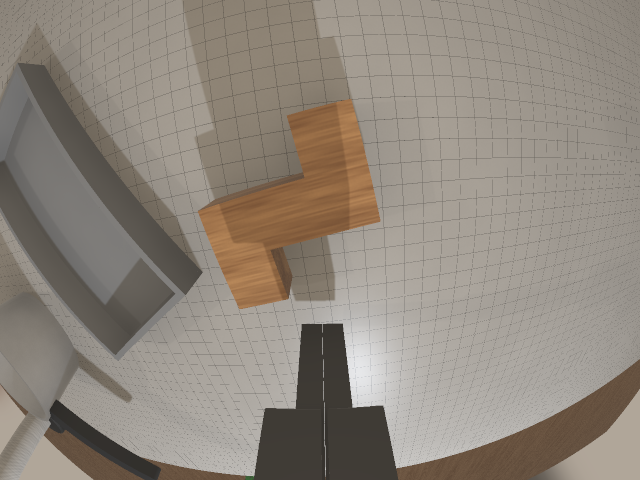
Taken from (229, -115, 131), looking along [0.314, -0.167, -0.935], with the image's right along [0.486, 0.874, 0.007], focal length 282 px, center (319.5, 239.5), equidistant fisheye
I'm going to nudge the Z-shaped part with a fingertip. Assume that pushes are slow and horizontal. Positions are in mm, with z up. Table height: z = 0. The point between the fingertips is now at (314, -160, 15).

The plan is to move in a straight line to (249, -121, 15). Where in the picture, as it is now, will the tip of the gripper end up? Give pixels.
(329, 186)

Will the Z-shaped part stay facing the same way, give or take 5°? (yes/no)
no
